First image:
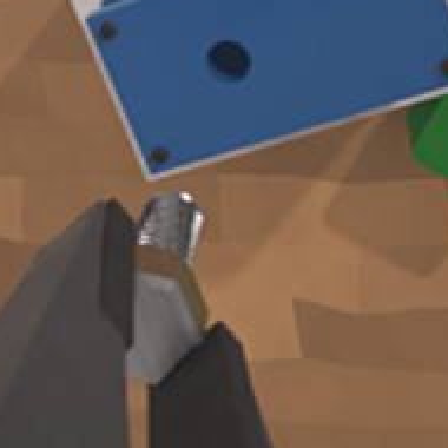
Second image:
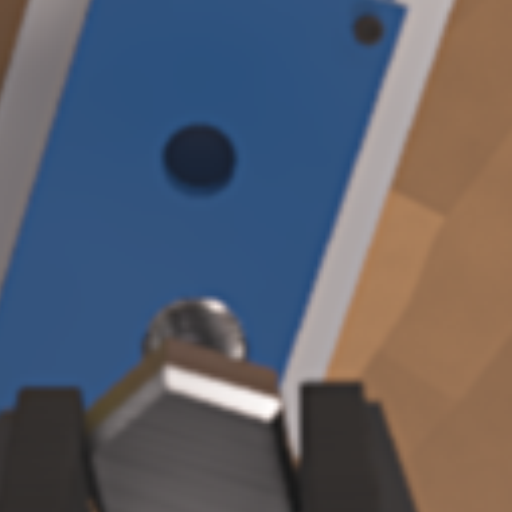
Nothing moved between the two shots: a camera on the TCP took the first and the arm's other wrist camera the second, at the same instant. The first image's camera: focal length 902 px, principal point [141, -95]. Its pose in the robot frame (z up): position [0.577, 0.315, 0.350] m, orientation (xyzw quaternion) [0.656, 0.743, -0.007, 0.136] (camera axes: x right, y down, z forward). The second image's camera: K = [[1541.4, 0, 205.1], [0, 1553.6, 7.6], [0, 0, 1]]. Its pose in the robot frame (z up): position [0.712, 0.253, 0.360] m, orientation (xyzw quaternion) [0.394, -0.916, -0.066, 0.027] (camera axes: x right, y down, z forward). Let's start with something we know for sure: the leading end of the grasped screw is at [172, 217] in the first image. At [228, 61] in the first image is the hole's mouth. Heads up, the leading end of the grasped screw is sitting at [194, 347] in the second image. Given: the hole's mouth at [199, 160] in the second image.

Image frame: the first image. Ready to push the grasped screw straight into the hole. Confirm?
Yes. It's lined up and straight, so slide it straight in.
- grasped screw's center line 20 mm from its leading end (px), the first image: [151, 277]
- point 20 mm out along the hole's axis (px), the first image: [219, 87]
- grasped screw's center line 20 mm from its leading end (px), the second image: [193, 419]
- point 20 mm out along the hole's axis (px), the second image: [198, 191]
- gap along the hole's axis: 87.8 mm
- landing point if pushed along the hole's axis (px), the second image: [199, 159]
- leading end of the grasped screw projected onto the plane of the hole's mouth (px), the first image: [227, 62]
